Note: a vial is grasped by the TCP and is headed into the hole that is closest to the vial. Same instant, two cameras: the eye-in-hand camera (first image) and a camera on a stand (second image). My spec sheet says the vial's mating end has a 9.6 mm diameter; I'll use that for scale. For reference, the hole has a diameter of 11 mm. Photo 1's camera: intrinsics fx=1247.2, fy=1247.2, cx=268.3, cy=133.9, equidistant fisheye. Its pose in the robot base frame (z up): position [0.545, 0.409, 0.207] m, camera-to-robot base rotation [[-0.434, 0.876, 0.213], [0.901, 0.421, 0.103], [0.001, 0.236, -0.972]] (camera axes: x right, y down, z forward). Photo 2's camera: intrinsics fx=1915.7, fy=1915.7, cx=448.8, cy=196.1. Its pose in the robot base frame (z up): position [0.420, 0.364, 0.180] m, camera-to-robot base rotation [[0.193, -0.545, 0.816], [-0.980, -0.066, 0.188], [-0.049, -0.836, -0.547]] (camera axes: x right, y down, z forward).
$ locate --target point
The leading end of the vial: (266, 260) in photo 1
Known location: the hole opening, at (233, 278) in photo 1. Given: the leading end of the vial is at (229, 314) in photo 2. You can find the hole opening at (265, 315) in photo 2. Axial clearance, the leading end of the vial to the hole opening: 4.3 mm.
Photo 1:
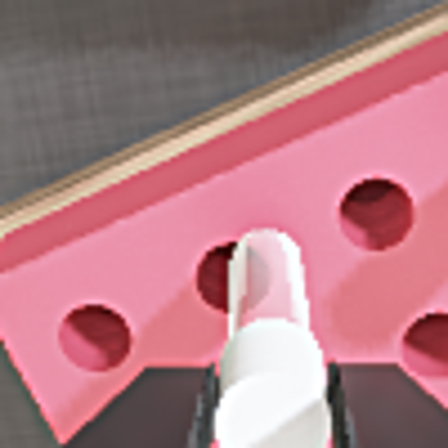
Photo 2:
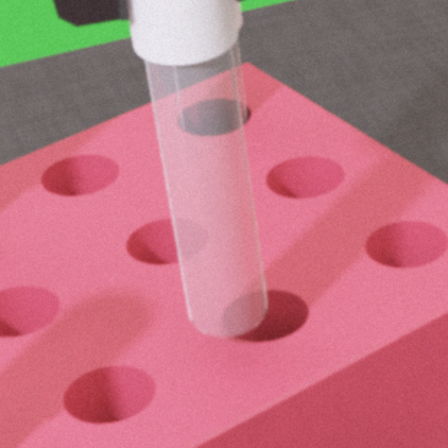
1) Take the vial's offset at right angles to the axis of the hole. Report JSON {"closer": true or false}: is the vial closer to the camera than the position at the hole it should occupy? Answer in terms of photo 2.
{"closer": true}

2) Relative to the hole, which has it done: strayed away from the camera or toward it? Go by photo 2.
toward
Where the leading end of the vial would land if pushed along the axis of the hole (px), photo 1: (266, 250)

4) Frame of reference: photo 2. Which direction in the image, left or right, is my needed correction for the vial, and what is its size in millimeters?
Right, 4.4 mm

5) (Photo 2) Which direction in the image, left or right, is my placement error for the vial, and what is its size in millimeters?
Left, 4.4 mm
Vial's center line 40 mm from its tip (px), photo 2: (184, 29)
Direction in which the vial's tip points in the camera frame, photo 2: [0.06, 0.82, 0.57]
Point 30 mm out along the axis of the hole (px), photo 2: (239, 109)

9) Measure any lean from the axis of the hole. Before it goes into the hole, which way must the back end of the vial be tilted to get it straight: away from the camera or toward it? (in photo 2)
The back end must be tilted 1.6° away from the camera.
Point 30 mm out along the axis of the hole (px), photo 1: (226, 363)
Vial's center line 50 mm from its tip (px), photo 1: (272, 410)
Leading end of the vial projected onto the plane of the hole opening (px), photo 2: (233, 342)
